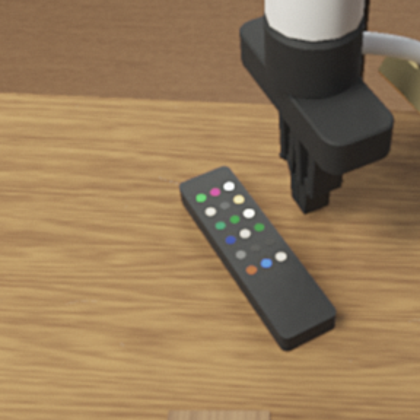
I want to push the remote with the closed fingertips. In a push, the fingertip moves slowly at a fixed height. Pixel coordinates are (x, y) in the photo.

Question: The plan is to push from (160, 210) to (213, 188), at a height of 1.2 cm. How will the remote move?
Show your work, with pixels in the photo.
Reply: In the photo, it goes mostly right.
The center of mass is at (253, 252).
The push's line passes above the center of mass.
Pushing right, above the center of mass, turns it clockwise.
Answer: It slides, and turns clockwise by about 20° (seen from above).
